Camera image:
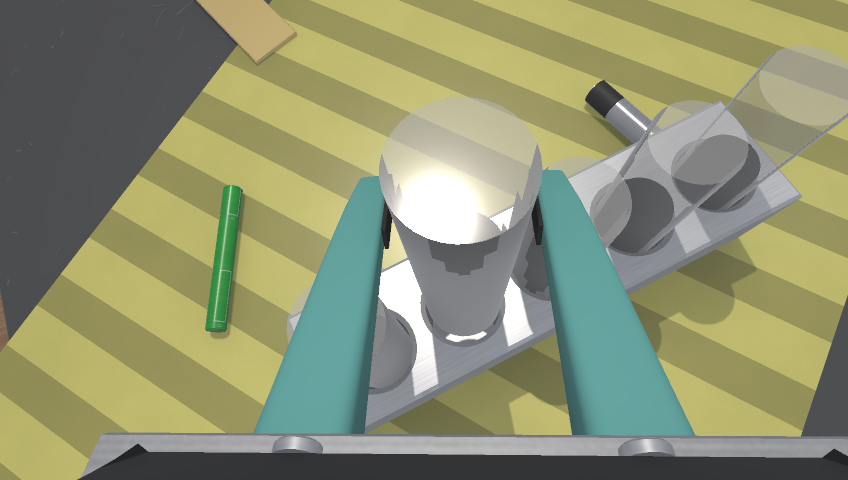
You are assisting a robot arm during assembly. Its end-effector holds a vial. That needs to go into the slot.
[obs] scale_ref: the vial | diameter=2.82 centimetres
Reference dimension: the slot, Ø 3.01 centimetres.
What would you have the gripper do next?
It's lined up and straight, so guide it straight in.
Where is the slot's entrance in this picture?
[462, 303]
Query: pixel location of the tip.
[463, 299]
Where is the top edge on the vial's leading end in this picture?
[462, 267]
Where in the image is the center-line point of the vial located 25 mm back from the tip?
[463, 284]
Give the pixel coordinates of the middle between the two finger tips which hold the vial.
[460, 181]
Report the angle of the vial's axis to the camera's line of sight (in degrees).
12°
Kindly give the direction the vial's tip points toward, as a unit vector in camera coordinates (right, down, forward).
[0.09, 0.32, 0.94]
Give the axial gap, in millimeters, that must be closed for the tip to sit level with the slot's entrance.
Hard to tell when looking along the axis: about 0 to 13 mm. A side view would help.
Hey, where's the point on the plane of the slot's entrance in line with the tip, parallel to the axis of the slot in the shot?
[463, 304]
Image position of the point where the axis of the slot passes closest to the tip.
[462, 299]
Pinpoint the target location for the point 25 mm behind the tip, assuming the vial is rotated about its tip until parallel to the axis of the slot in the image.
[463, 284]
